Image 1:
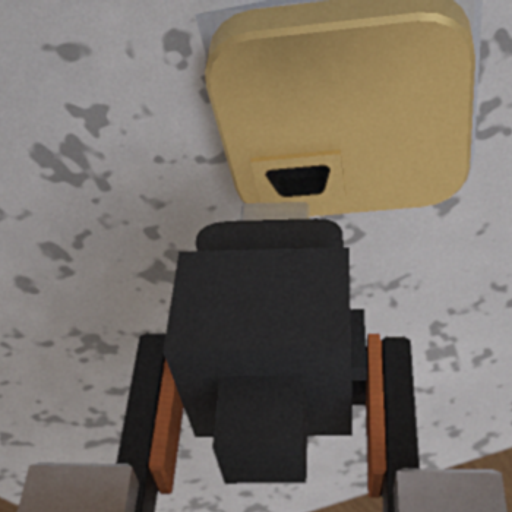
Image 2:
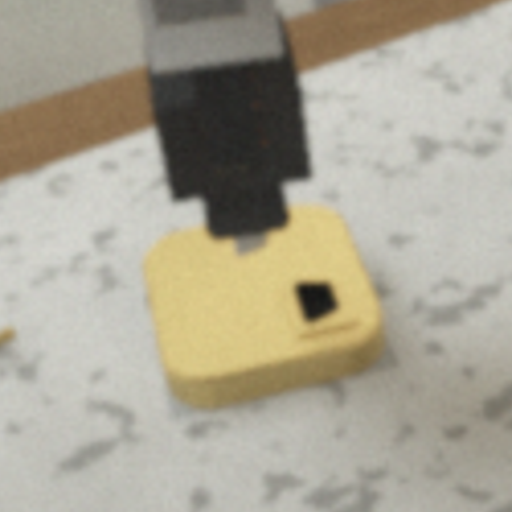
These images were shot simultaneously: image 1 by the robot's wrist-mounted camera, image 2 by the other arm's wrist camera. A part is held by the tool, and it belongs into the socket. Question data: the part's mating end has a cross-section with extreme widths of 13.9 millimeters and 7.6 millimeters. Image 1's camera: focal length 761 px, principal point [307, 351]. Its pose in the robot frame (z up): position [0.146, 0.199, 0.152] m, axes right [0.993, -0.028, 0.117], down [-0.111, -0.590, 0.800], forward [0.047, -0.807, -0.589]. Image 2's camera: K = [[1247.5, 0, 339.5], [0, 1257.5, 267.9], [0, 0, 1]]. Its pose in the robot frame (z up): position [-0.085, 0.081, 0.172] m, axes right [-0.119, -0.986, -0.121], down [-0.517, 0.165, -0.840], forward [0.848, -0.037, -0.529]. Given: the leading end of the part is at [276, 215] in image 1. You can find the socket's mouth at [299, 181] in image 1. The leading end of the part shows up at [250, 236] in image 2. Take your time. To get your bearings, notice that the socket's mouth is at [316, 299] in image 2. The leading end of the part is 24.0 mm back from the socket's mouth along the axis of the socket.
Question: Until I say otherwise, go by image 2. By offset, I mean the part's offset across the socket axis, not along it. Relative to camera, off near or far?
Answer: Near

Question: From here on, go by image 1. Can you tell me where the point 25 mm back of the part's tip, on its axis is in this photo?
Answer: [270, 310]

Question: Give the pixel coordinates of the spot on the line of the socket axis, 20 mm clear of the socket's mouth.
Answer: [297, 243]

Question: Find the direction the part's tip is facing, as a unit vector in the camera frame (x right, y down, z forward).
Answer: [0.02, -0.82, 0.58]

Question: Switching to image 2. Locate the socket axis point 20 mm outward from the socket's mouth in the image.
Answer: [307, 231]

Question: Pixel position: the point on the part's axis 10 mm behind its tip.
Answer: [243, 199]

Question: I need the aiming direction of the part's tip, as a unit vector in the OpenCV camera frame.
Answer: [0.09, 0.76, 0.64]

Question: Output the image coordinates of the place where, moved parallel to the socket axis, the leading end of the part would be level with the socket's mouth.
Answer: [264, 318]

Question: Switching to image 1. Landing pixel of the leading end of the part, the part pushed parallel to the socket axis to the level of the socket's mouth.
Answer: [281, 139]
